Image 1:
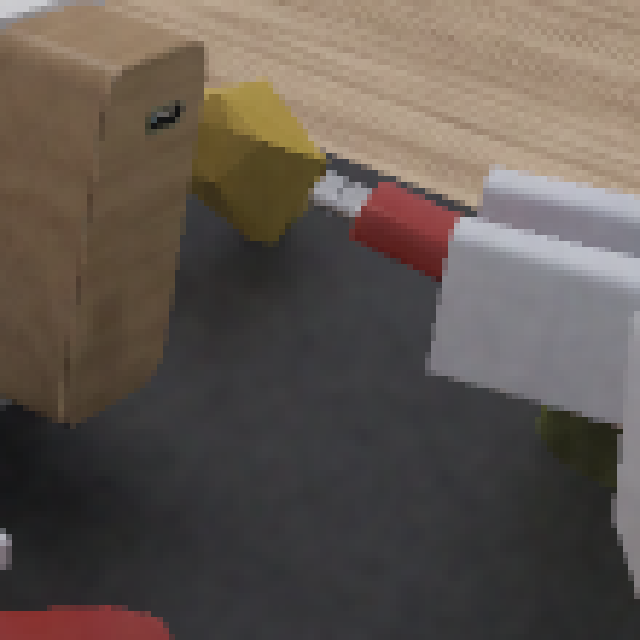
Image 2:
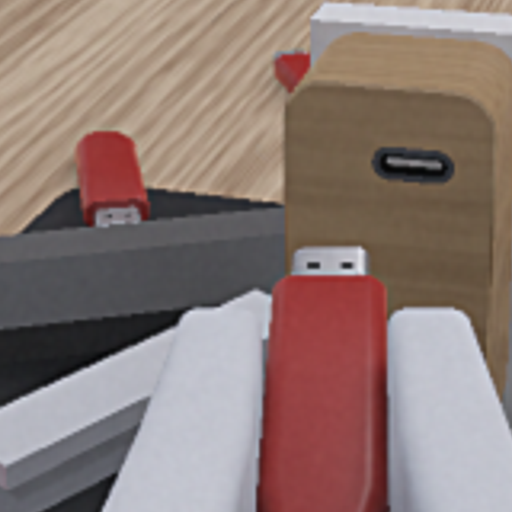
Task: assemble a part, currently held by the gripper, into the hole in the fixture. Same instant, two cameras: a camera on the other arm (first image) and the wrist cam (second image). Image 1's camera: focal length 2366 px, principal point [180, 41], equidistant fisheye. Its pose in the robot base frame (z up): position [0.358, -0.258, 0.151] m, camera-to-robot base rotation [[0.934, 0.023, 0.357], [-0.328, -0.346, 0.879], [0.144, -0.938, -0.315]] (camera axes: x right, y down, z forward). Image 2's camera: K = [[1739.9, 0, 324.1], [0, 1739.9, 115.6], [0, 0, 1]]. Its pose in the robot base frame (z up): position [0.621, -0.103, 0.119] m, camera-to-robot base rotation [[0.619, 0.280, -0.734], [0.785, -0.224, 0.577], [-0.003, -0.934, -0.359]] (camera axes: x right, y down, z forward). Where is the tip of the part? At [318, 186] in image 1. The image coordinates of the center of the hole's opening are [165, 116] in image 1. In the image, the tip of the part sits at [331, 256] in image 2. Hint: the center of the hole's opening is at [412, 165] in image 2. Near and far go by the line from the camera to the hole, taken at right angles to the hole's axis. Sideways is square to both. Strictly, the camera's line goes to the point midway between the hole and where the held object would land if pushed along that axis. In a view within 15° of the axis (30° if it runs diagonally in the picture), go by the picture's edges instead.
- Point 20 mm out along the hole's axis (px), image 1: [288, 162]
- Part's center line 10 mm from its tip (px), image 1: [386, 218]
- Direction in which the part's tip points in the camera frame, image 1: [-0.89, -0.41, 0.23]
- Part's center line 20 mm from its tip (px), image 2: [326, 376]
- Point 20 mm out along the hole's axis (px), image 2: [378, 232]
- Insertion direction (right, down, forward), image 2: [0.24, -0.35, 0.91]
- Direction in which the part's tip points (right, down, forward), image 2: [0.02, -0.52, 0.85]
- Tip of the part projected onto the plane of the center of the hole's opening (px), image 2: [382, 164]
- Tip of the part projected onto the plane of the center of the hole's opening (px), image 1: [150, 124]
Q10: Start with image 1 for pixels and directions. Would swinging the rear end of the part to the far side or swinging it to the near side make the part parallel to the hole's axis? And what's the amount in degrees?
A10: Near side, 15 degrees
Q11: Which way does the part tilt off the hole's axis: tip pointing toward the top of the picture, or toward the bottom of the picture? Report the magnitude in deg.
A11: Up, 5 degrees
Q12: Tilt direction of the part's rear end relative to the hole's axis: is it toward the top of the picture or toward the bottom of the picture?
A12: Down
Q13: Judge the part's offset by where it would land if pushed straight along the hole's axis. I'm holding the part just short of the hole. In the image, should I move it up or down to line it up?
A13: up
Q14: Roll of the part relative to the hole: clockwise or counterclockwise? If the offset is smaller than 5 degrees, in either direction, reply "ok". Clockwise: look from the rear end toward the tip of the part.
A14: ok
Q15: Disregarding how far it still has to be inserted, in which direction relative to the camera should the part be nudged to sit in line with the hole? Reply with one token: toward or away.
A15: away
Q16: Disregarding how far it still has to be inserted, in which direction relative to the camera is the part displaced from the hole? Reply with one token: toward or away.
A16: toward
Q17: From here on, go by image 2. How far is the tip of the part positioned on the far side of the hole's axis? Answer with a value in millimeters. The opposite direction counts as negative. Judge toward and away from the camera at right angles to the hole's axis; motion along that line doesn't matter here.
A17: 1.8
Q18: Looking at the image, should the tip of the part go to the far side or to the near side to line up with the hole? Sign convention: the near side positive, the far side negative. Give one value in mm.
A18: 1.8
